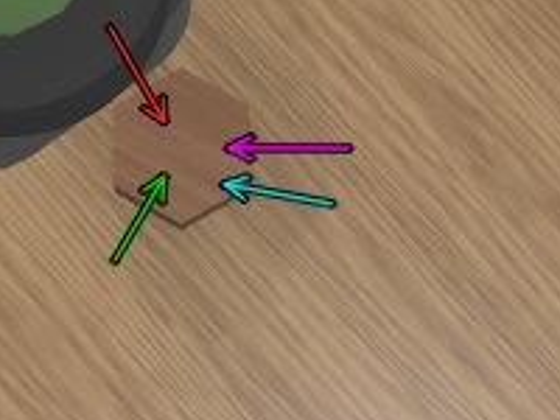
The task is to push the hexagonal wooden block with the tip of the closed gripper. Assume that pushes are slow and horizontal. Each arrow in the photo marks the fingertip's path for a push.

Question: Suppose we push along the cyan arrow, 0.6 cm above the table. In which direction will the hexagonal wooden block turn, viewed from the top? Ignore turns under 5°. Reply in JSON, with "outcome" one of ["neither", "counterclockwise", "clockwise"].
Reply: {"outcome": "clockwise"}
